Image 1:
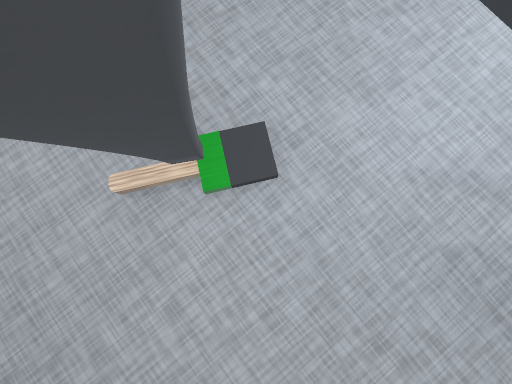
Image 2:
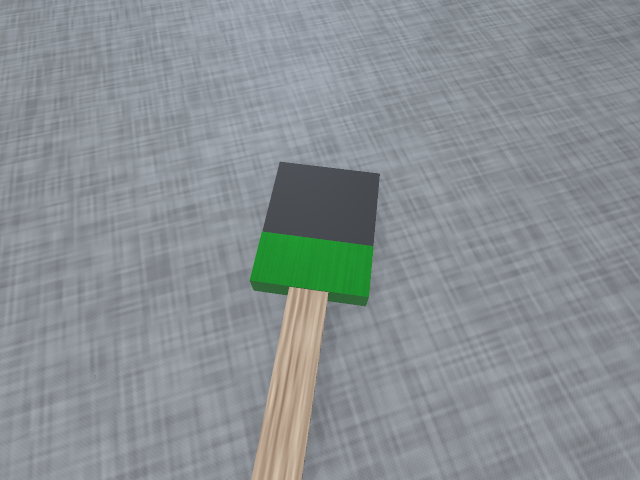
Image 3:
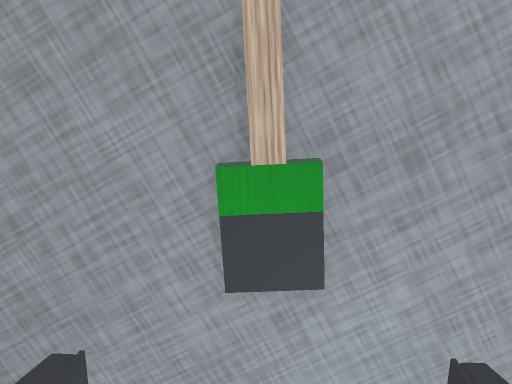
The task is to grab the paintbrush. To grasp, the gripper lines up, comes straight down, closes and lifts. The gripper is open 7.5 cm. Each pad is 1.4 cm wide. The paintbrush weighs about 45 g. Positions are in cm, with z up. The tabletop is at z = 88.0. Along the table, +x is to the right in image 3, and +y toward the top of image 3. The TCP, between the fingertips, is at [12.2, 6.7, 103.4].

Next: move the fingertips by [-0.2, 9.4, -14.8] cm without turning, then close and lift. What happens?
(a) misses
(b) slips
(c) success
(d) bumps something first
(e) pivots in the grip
c

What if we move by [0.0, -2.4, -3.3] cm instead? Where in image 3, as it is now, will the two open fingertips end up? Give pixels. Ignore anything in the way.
[139, 374] and [393, 380]

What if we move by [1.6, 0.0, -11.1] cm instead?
[220, 217] and [386, 220]

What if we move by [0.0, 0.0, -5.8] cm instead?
[156, 265] and [378, 269]

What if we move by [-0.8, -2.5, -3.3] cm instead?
[112, 377] and [364, 382]
